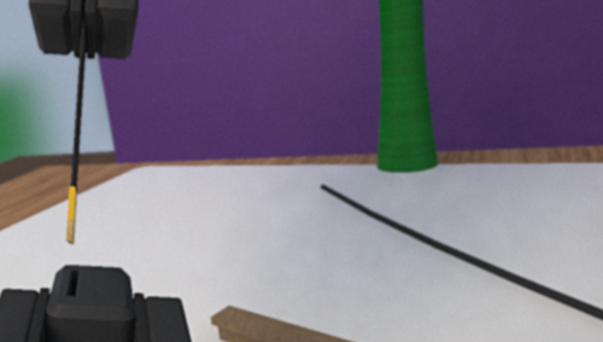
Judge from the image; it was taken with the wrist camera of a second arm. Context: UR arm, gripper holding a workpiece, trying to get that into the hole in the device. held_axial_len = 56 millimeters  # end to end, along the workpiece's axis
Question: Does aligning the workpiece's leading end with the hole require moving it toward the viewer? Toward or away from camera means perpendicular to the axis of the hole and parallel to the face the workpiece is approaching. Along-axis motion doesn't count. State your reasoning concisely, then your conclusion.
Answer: Leading end at (70, 242), hole at (73, 281)
Gap along the axis ≈ 10.6 mm
Pushed straight in, it lands at (68, 292)
Its miss has a component of 11.4 px toward the viewer
Scale that way ≈ 1.72 px/mm
Offset = 11.4 / 1.72 = 6.6 mm
Answer: no
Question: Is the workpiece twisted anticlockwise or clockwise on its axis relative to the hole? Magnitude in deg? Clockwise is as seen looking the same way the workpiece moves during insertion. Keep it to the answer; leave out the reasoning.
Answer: 0°
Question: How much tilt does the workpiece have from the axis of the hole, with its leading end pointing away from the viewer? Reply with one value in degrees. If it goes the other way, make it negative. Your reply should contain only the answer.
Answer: -19
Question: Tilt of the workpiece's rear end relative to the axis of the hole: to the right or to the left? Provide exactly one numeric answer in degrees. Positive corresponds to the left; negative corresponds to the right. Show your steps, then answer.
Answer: Leading end at (70, 242)
30 mm back along its center line: (80, 96)
If it were straight, that would be at (77, 88)
The difference has a component of 2.7 px to the right
At about 5.09 px/mm, that's 2.7 / 5.09 = 0.5 mm
Its rear end leans asin(0.5 / 30) = 1° that way, so its leading end points to the left
Answer: -1
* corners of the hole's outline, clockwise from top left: (71, 268), (79, 269), (75, 295), (67, 295)
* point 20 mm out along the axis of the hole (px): (78, 189)
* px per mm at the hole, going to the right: 4.7
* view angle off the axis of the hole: 70°
